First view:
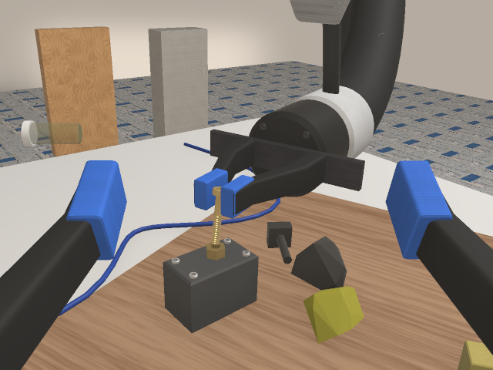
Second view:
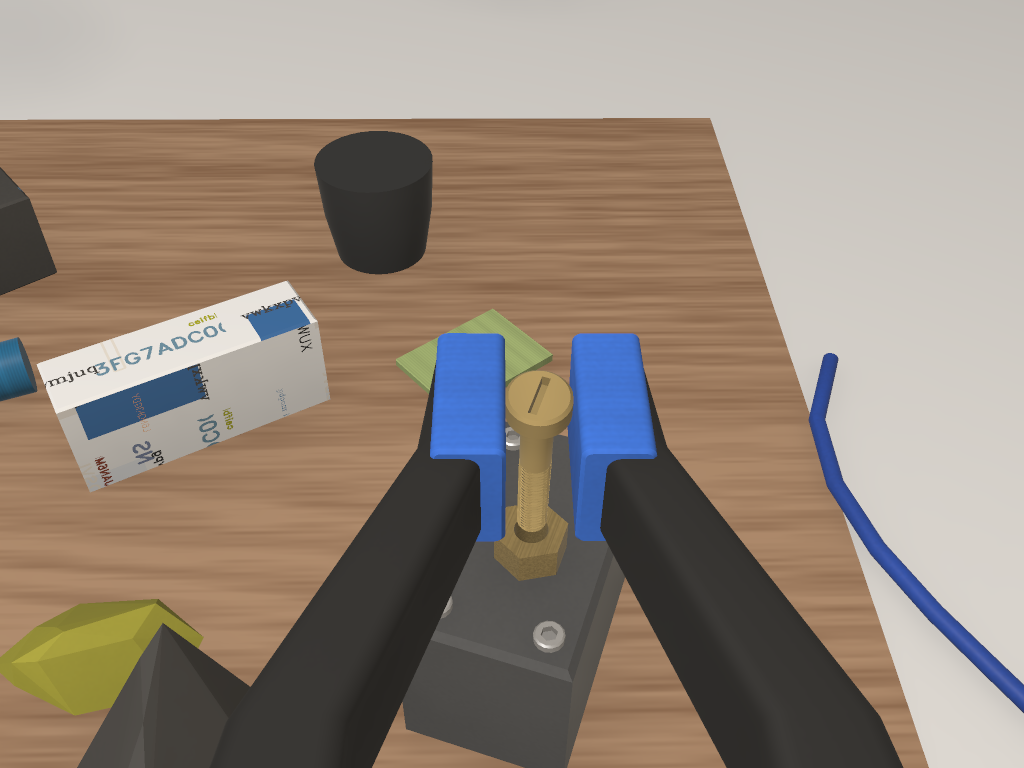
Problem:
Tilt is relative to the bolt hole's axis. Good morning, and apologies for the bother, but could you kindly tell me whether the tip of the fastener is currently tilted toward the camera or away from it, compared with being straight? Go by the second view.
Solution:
Away

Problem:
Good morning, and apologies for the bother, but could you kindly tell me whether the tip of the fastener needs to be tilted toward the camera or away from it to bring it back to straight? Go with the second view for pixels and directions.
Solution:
Toward
